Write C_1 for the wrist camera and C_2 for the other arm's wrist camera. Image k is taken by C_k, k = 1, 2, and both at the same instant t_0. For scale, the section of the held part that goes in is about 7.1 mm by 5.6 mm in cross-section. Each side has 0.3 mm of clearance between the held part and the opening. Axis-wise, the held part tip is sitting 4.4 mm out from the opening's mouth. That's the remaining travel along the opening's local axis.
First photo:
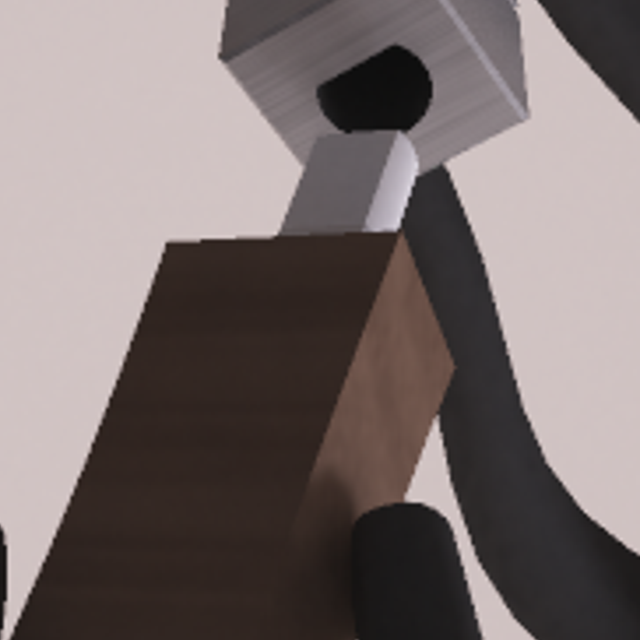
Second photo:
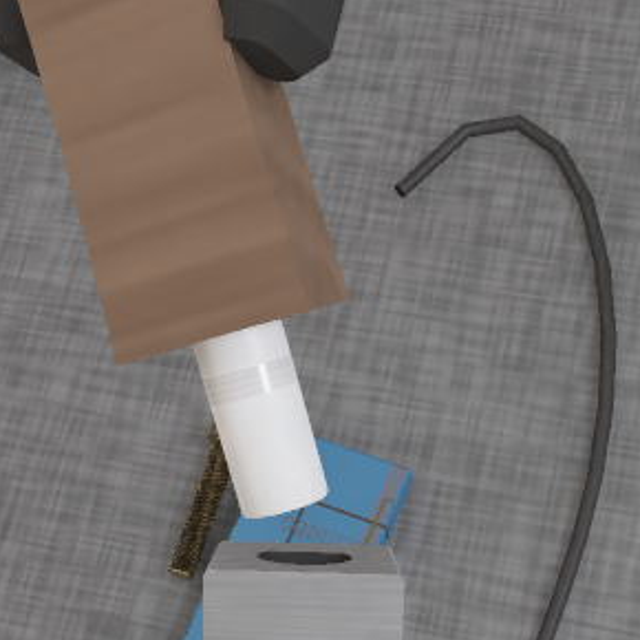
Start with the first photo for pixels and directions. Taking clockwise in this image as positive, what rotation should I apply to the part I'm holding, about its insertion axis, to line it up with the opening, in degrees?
-16°
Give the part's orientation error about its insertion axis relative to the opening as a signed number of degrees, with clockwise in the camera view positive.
16°
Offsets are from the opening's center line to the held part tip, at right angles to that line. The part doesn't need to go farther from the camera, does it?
No, it doesn't.
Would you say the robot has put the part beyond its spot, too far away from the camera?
Yes
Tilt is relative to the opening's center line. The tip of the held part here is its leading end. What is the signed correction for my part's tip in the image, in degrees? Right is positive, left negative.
-13°
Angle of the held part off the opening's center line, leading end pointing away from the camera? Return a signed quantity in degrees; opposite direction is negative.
-11
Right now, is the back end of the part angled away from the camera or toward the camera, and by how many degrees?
Away from the camera, 11 degrees
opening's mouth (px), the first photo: (374, 91)
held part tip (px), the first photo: (367, 153)
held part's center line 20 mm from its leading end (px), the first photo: (284, 375)
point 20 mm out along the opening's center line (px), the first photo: (370, 263)
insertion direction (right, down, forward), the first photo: [0.07, -0.60, 0.80]
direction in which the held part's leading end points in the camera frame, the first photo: [0.29, -0.72, 0.63]
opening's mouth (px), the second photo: (304, 556)
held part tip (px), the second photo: (286, 505)
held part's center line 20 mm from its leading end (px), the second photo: (214, 253)
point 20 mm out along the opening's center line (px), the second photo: (311, 304)
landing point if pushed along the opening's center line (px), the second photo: (285, 559)
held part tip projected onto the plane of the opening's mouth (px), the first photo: (368, 119)
